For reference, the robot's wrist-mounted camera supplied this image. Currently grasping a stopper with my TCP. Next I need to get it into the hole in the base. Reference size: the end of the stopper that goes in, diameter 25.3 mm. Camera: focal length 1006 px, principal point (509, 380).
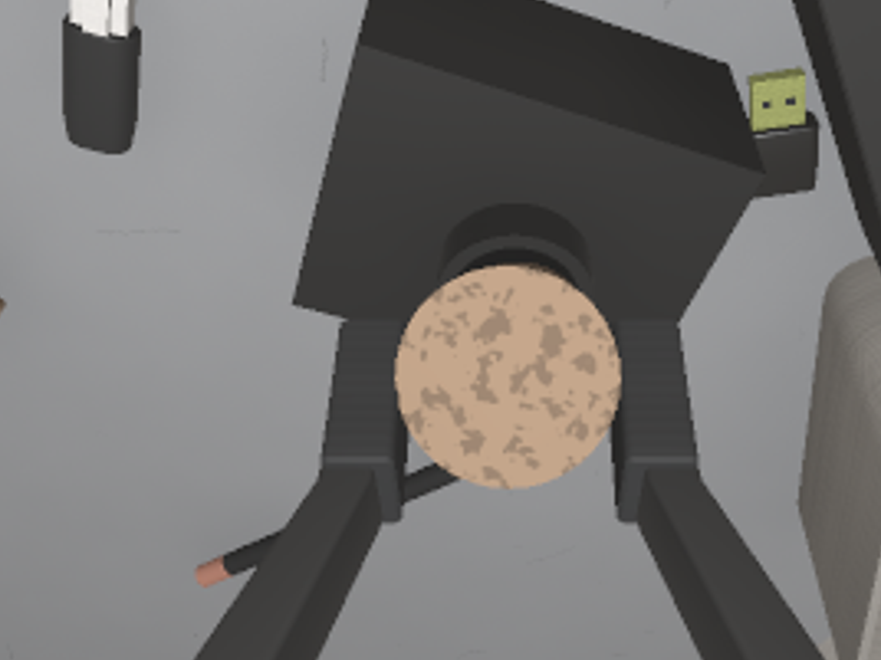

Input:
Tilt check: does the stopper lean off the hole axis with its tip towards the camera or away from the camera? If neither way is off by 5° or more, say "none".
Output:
away

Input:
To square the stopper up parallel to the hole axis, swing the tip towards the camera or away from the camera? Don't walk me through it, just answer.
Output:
towards

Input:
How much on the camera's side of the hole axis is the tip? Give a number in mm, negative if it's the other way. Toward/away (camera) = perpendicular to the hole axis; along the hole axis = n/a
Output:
19.0
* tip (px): (518, 336)
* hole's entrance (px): (514, 301)
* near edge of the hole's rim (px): (515, 248)
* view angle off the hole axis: 38°
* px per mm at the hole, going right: 5.0
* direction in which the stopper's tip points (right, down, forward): [0.04, -0.16, 0.99]
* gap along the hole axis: 33.2 mm
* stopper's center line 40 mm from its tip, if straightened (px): (517, 529)
